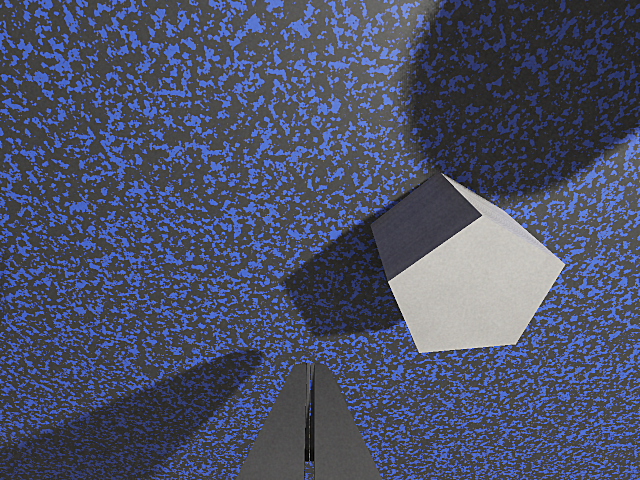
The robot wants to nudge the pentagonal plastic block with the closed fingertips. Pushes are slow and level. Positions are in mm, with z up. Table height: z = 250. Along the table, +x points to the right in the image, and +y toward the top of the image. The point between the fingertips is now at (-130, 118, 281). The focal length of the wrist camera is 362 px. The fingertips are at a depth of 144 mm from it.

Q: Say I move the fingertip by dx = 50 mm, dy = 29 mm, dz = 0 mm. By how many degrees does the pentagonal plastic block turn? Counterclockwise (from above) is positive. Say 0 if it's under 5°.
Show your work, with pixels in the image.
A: The push goes from (310, 368) to (448, 310).
In the image, it goes mostly right.
The center of mass is at (452, 262). Projected to the push's height, it's at (462, 278).
The push's line passes below the center of mass.
Pushing right, below the center of mass, turns it counterclockwise.
Answer: 27
